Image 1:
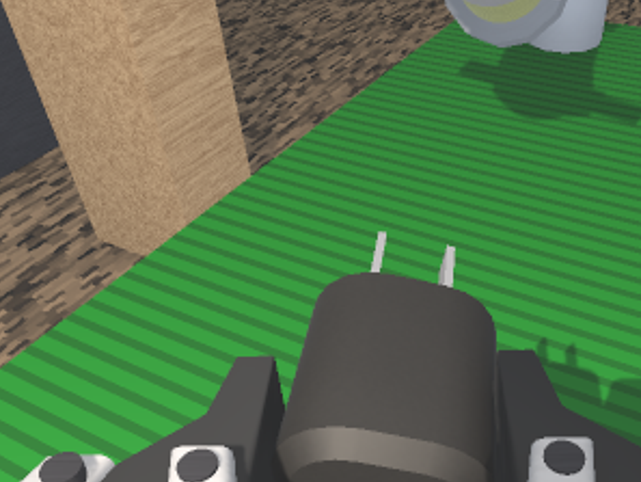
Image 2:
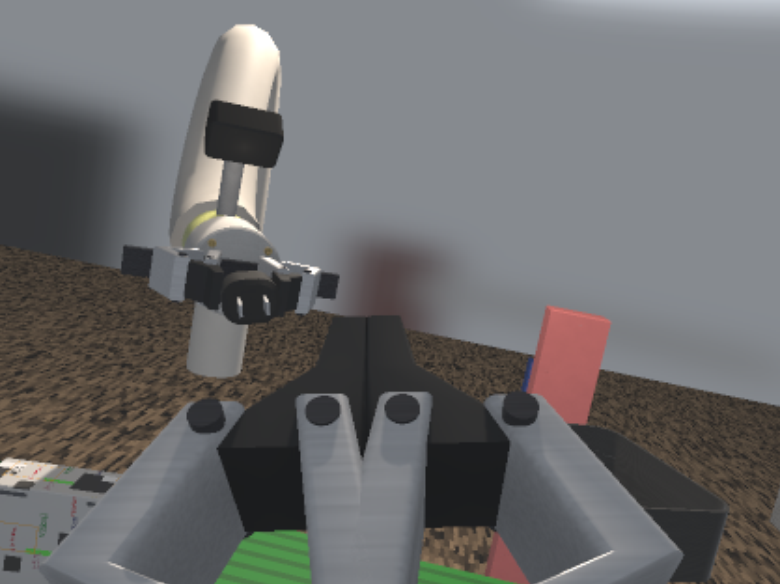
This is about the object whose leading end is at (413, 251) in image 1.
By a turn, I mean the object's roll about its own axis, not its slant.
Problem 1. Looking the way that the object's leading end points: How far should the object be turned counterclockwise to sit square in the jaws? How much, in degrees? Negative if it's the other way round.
12.2
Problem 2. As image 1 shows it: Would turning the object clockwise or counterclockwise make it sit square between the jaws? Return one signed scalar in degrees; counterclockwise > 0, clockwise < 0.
12.2
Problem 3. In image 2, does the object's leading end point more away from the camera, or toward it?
Toward
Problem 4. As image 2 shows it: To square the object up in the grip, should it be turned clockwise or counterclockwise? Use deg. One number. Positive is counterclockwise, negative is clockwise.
-12.2
